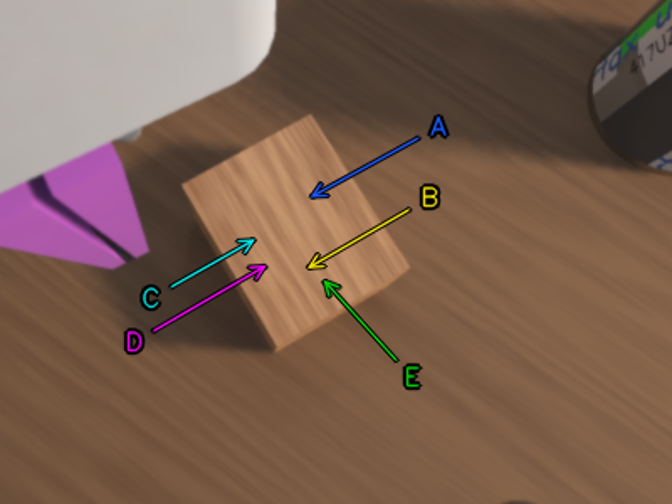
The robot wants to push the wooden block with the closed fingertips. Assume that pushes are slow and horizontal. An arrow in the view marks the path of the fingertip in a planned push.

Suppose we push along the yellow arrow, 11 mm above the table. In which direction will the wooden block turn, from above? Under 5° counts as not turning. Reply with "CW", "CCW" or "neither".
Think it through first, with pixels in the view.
The push goes from [408, 209] to [309, 267].
In the view, it goes mostly left.
The center of mass is at [291, 239]. Projected to the push's height, it's at [290, 244].
The push's line passes below the center of mass.
Pushing left, below the center of mass, turns it clockwise.
Answer: CW
